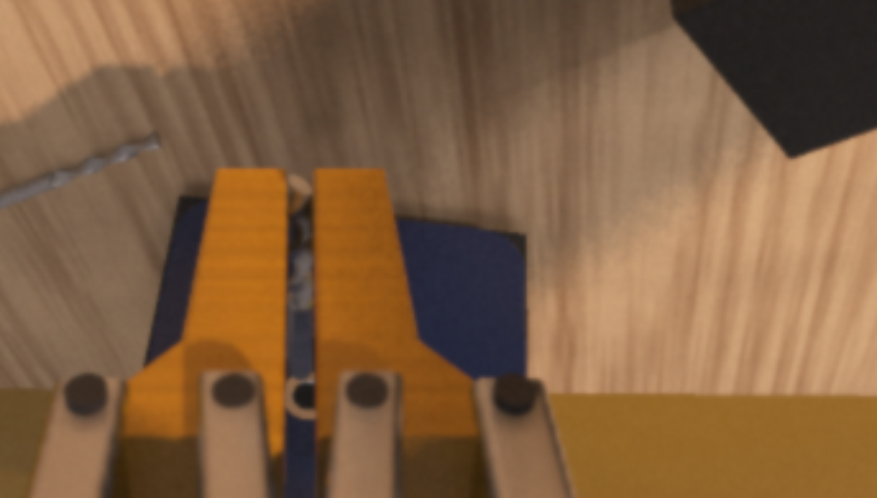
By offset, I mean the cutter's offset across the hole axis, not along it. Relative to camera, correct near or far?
Far
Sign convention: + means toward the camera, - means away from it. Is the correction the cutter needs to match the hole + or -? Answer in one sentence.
The correction is -.
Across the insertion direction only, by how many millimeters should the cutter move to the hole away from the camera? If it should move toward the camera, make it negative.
+4 mm
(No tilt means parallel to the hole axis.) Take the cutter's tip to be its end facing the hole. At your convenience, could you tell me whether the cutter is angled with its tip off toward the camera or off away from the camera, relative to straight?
Away
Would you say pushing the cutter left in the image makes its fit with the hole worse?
Yes
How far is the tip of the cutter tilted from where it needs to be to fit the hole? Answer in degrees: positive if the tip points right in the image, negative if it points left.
+2°
